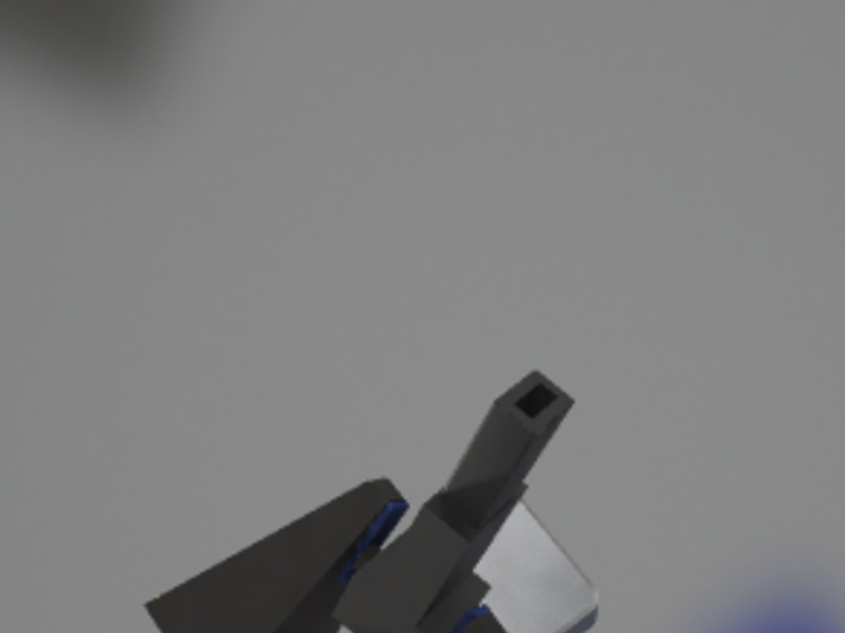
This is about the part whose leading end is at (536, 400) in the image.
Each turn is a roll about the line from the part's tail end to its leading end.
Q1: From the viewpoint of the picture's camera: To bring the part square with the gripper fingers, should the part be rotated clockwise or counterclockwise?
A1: Clockwise
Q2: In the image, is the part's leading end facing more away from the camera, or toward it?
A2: Toward
